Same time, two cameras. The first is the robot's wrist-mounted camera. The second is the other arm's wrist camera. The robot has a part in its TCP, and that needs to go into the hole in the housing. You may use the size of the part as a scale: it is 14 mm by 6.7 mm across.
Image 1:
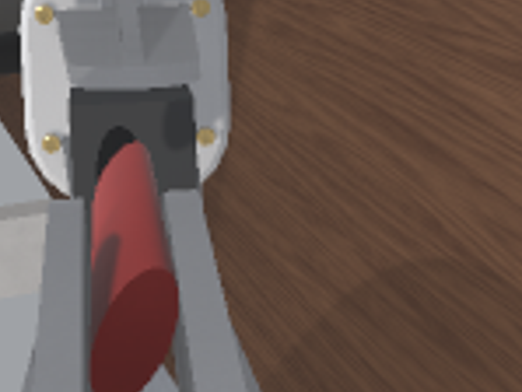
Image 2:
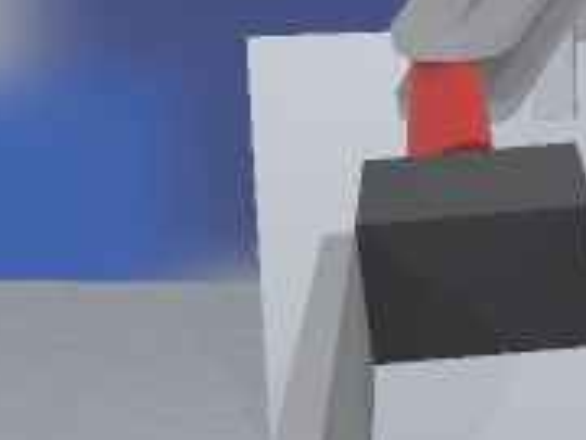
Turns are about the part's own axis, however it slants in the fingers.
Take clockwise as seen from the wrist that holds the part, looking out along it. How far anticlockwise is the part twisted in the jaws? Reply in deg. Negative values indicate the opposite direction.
-28
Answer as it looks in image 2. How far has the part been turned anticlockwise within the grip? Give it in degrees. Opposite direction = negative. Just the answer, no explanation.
28
